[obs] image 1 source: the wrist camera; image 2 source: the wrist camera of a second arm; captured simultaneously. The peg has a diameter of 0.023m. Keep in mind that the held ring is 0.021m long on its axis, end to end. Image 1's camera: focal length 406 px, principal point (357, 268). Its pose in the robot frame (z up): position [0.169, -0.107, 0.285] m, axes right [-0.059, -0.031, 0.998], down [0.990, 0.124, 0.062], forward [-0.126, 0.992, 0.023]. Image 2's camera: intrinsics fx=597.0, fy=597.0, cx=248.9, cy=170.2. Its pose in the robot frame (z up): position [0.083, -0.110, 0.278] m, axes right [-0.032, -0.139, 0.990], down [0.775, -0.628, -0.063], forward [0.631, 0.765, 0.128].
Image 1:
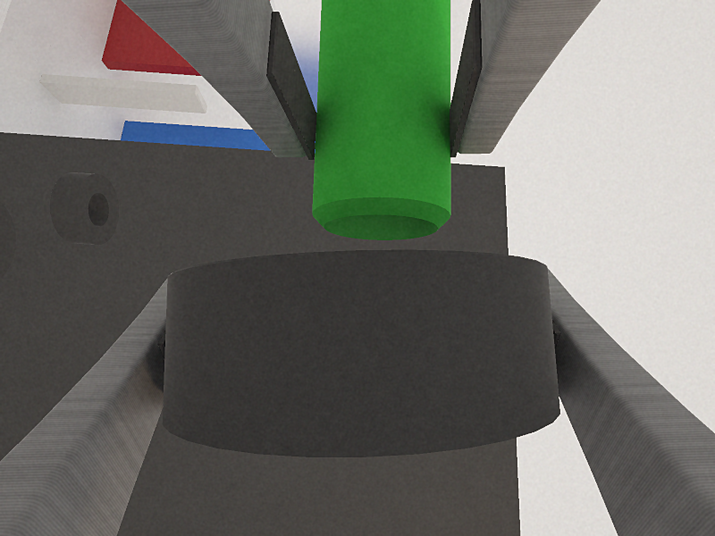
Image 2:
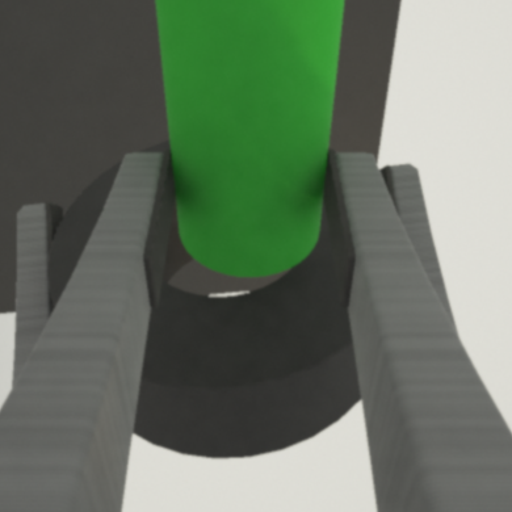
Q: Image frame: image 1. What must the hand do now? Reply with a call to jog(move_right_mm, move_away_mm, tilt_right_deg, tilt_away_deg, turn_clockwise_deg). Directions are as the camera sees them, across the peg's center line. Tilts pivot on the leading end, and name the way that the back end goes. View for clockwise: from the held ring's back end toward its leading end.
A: jog(3.8, -8.7, -3, 0, 0)
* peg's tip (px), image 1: (380, 229)
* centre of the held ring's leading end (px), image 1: (357, 280)
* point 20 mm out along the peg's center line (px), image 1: (377, 350)
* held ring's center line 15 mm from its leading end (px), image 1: (359, 362)
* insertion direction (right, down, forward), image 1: [0.03, -0.99, 0.13]
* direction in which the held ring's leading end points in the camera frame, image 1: [-0.03, -0.99, 0.13]
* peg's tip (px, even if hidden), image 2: (249, 231)
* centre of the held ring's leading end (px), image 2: (224, 229)
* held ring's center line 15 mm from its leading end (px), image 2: (230, 282)
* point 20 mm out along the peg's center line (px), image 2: (249, 307)
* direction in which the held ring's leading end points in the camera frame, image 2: [-0.05, -0.77, -0.63]
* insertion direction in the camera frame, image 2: [0.00, -0.77, -0.63]
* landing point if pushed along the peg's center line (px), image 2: (223, 198)
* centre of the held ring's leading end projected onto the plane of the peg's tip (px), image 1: (358, 238)
